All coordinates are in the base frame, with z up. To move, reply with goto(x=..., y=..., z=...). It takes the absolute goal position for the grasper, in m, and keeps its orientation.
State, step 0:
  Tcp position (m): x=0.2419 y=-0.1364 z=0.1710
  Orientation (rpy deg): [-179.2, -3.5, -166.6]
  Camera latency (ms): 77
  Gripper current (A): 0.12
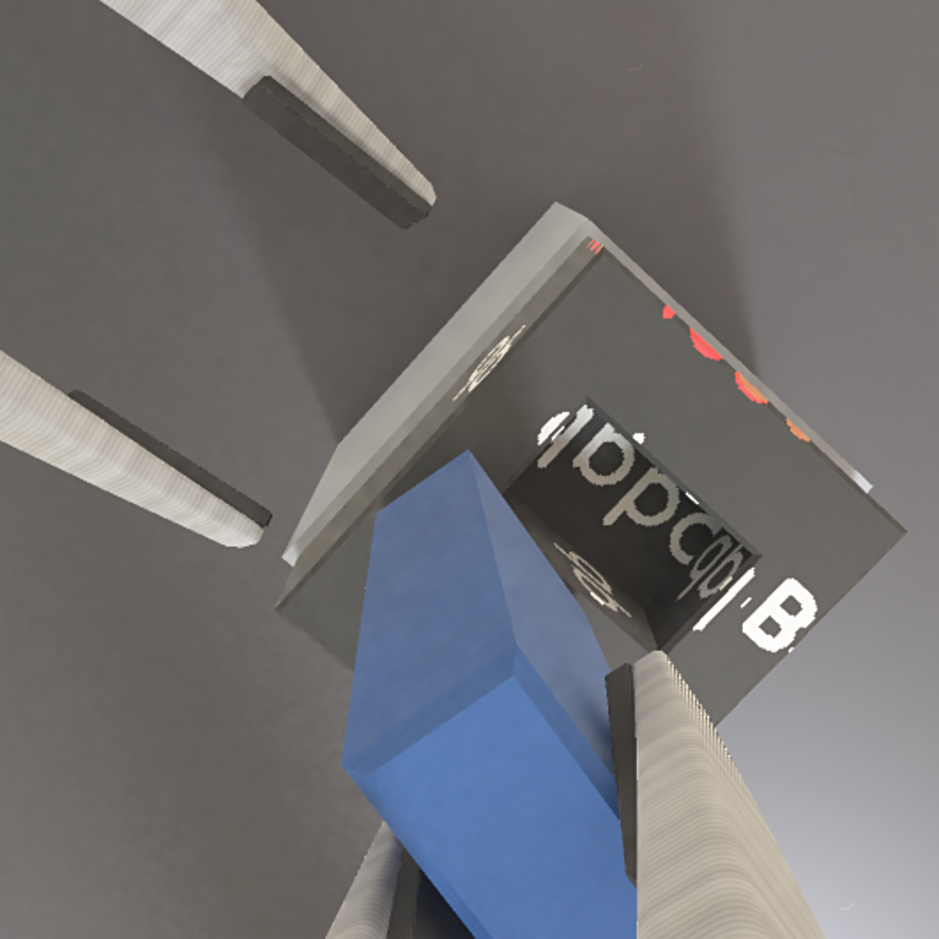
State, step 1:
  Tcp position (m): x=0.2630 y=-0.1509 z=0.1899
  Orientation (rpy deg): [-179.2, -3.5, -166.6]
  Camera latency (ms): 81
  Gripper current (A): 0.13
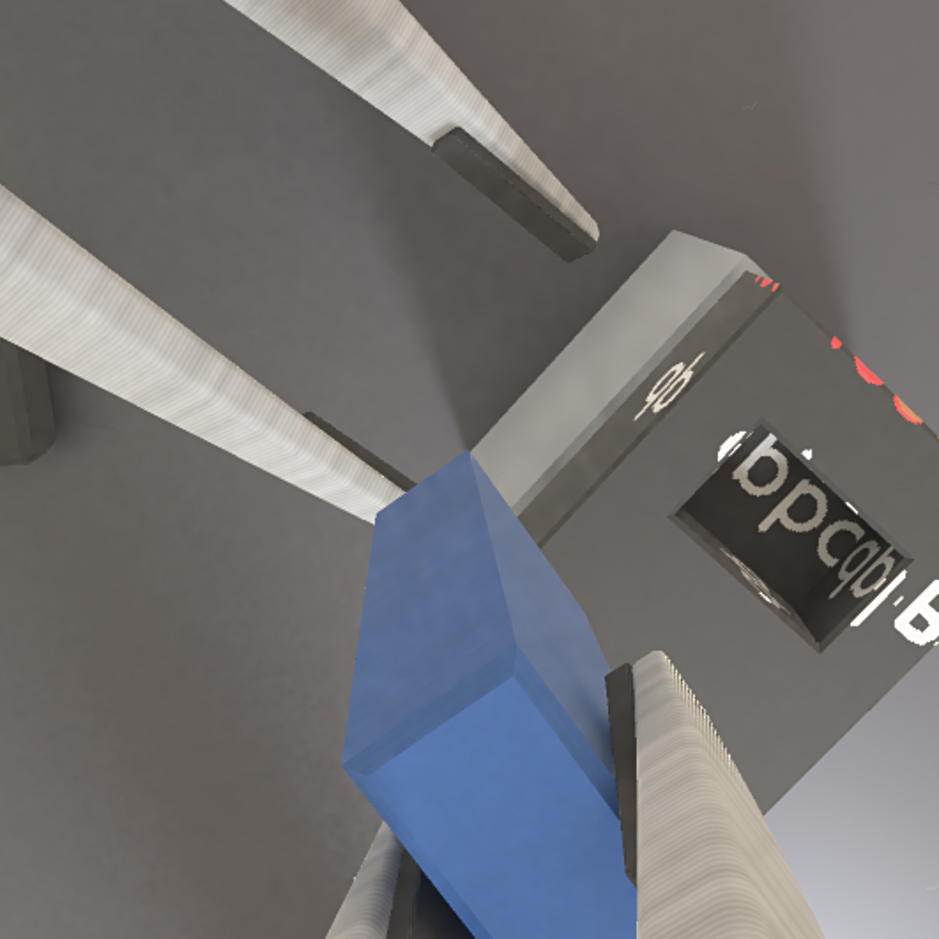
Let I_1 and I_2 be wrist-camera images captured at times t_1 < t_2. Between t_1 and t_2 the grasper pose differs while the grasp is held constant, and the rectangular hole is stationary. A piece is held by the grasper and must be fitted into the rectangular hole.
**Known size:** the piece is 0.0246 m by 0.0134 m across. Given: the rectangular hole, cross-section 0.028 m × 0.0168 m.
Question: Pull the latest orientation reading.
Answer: [-179.2, -3.5, -166.6]
